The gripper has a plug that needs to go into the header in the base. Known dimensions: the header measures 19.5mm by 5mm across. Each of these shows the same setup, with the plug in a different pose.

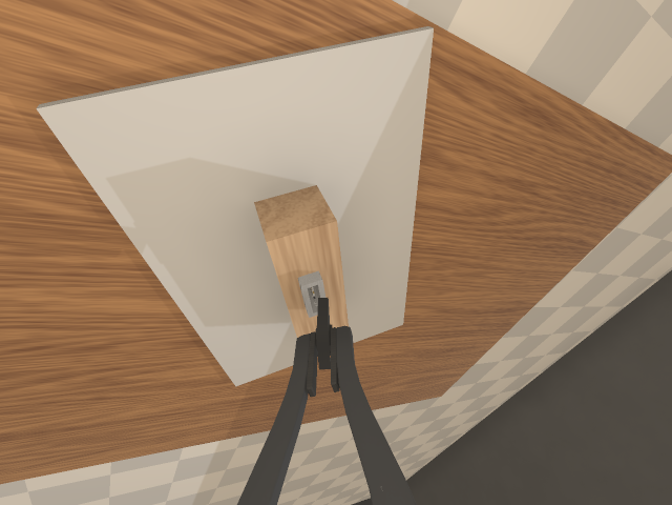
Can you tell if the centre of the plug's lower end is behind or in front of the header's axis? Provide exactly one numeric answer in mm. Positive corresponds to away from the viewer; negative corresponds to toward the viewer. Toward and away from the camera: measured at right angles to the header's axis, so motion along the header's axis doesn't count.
6.0

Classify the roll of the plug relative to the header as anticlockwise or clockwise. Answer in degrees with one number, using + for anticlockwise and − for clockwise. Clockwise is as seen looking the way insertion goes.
-6

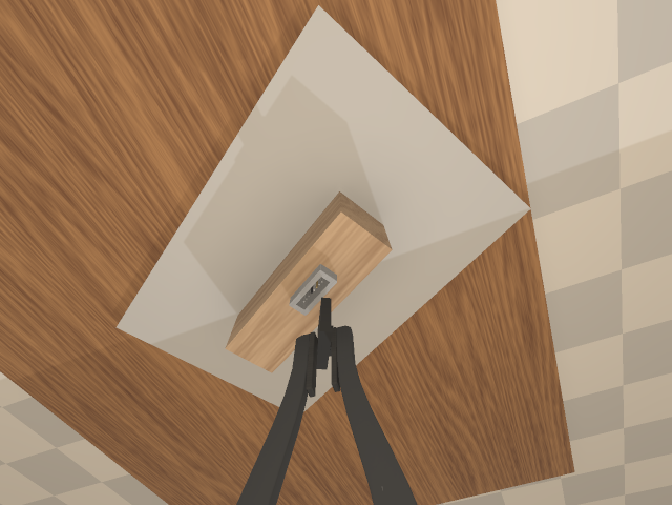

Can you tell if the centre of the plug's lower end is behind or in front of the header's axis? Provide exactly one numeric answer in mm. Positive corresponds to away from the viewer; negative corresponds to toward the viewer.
9.3

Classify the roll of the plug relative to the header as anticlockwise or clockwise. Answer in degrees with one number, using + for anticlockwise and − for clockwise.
32

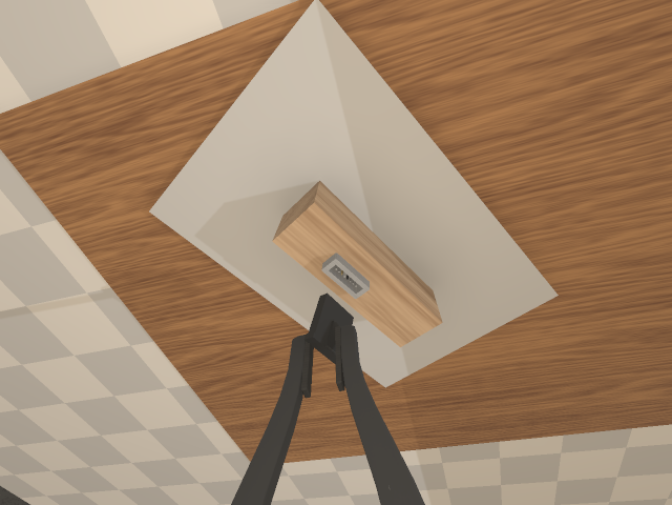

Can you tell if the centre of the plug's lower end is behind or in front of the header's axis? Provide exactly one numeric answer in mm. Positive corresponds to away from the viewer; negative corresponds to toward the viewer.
4.1

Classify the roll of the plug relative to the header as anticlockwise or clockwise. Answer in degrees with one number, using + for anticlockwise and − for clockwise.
-5

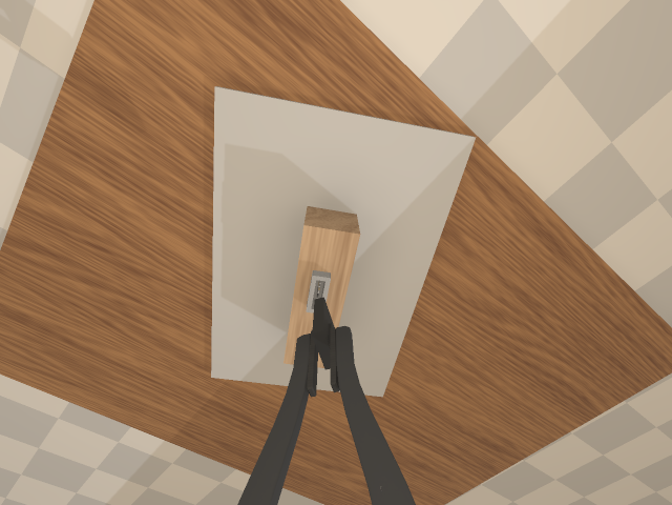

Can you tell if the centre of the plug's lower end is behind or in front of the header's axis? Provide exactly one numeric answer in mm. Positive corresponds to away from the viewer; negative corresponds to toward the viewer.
-8.6

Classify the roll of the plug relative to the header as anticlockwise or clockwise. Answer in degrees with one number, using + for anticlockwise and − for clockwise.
25

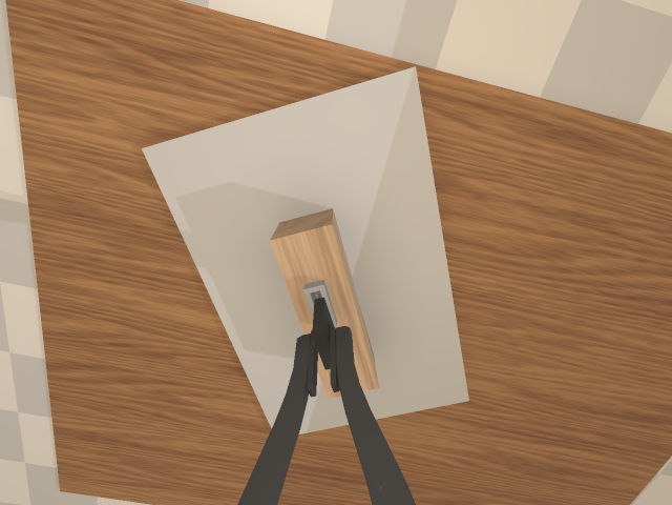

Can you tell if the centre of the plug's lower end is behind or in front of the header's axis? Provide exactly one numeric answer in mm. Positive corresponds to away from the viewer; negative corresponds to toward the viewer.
0.0

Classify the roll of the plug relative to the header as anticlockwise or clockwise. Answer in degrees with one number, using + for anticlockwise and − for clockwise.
0

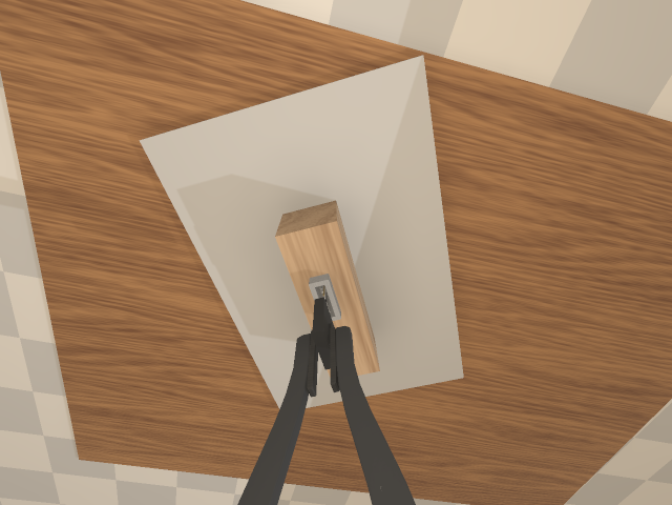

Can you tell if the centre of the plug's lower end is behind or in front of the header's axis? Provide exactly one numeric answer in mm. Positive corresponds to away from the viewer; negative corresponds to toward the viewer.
0.0

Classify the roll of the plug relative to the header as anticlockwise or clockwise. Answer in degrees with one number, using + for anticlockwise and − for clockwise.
0

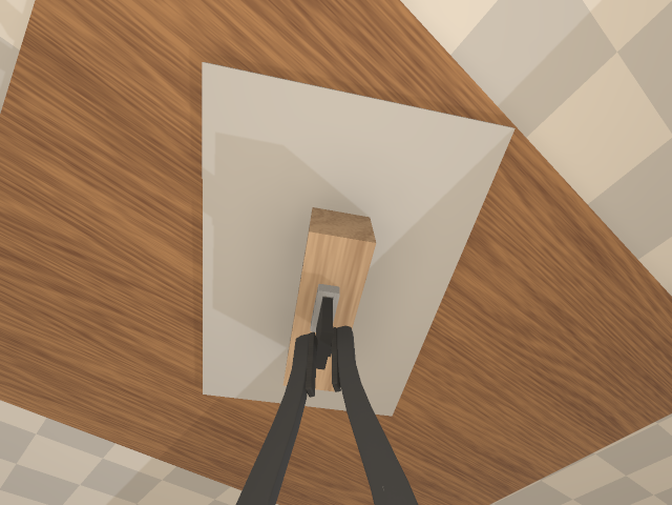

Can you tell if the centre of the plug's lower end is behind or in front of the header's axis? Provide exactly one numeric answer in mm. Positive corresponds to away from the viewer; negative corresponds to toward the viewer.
-0.1

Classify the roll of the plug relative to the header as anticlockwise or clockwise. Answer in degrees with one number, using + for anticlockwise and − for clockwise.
0

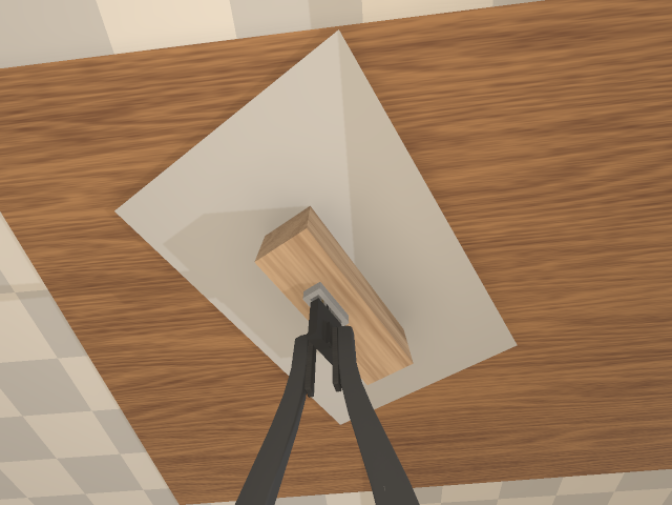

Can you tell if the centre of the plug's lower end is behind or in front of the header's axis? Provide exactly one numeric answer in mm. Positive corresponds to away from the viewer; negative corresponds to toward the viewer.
-0.2

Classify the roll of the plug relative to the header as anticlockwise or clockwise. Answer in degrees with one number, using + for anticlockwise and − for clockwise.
0
